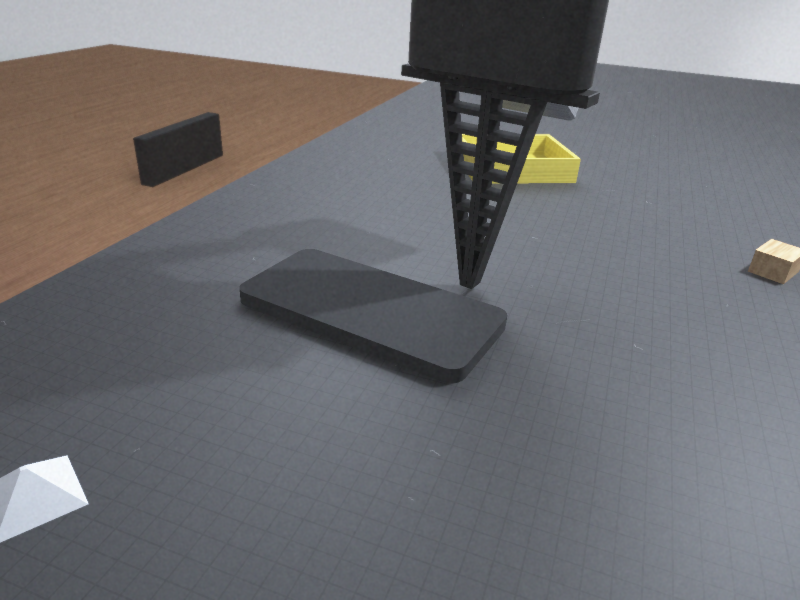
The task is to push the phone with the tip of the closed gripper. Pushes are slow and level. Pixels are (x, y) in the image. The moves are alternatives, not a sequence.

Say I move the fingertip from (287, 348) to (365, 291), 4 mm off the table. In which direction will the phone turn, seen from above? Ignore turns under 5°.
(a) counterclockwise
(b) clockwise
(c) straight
b

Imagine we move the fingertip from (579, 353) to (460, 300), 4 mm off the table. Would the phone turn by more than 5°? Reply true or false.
true

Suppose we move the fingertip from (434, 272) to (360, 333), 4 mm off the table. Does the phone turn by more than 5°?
Yes

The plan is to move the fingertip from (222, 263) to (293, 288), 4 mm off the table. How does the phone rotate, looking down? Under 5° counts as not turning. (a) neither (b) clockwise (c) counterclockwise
a

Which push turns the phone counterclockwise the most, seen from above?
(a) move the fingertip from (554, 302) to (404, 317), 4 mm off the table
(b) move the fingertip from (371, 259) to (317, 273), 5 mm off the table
(b)

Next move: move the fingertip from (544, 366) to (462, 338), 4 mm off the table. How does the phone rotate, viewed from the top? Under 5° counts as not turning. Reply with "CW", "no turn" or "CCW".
no turn
